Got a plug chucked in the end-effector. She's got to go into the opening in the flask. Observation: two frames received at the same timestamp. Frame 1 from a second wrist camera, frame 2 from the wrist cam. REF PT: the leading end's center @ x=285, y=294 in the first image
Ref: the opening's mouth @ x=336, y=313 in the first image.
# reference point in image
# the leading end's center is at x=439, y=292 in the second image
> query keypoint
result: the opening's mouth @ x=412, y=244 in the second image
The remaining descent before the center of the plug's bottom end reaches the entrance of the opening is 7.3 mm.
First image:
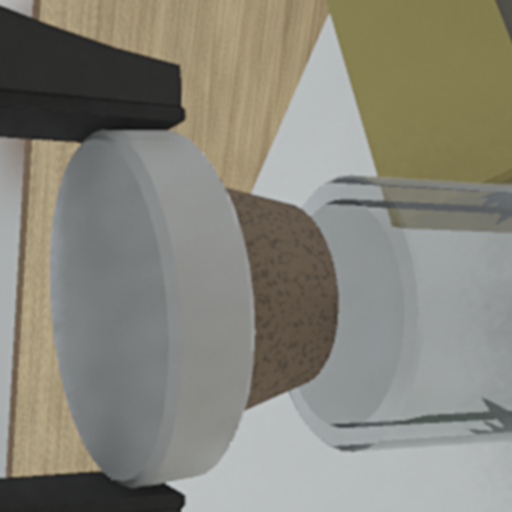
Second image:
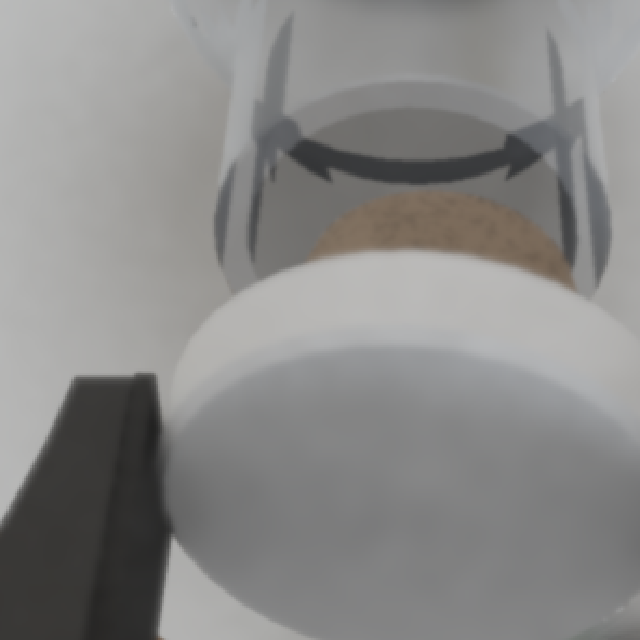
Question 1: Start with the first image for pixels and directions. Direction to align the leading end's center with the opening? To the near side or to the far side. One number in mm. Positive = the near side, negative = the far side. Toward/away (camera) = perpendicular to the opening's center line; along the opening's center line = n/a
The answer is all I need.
0.5

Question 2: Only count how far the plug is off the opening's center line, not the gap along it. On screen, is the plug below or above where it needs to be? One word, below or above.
above

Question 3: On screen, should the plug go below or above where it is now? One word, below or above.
below

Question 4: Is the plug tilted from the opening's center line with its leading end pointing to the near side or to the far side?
Far side

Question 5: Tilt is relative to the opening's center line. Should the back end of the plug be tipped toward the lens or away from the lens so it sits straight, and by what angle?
Away from the lens, 4°

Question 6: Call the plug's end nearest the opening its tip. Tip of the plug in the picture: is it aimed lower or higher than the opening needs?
higher

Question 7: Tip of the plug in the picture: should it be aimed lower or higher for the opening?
lower
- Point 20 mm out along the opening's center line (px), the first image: x=195, y=313
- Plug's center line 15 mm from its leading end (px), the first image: x=180, y=303
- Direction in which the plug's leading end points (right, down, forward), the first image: [0.90, -0.08, 0.42]
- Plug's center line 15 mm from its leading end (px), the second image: x=425, y=420
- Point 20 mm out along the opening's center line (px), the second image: x=410, y=396
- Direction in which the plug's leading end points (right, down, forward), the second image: [0.09, -0.75, 0.65]
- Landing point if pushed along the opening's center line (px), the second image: x=439, y=240
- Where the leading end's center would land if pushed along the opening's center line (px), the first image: x=334, y=295
